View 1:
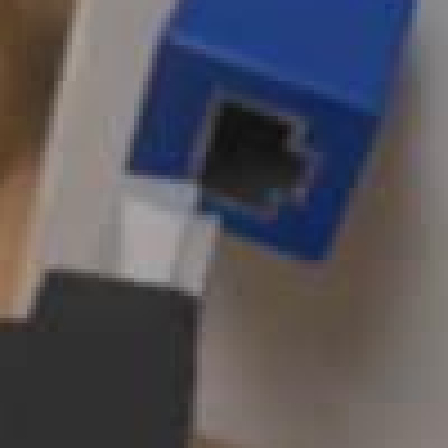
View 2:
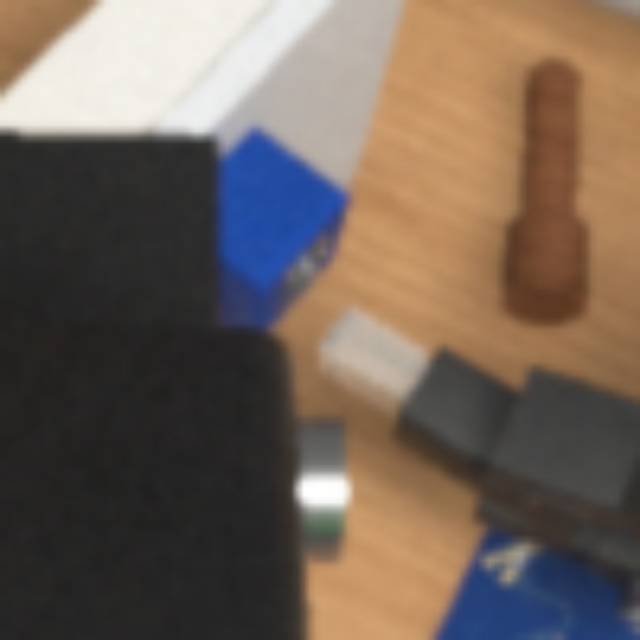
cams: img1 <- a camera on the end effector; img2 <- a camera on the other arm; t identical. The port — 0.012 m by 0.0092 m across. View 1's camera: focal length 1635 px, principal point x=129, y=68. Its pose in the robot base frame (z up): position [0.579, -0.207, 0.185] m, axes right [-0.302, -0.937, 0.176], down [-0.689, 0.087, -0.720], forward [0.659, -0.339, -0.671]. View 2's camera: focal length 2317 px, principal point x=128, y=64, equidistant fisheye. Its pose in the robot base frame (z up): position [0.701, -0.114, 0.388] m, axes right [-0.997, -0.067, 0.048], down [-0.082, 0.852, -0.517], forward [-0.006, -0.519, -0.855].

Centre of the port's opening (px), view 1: x=243, y=156
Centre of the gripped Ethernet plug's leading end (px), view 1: x=159, y=225
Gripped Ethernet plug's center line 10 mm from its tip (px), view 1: x=134, y=304
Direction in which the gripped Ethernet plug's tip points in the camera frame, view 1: [0.22, -0.60, 0.77]
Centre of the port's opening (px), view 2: x=301, y=273
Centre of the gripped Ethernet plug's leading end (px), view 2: x=331, y=341
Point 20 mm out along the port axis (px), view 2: x=408, y=353
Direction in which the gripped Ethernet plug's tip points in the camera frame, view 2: [-0.82, -0.49, 0.30]
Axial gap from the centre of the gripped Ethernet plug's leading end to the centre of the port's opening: 9.7 mm
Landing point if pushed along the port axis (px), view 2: x=279, y=302
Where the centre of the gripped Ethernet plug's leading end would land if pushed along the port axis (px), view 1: x=189, y=155
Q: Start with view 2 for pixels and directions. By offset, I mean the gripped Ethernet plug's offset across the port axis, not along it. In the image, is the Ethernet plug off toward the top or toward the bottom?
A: Bottom
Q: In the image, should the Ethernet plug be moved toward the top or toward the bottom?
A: Top
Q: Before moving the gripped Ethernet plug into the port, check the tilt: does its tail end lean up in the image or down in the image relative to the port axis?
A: Up
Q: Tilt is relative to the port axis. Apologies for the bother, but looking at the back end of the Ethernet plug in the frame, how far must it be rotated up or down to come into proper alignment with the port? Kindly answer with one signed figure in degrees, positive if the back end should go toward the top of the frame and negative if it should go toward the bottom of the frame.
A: -5°
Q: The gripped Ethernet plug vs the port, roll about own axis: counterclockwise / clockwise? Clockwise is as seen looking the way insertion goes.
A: Counterclockwise
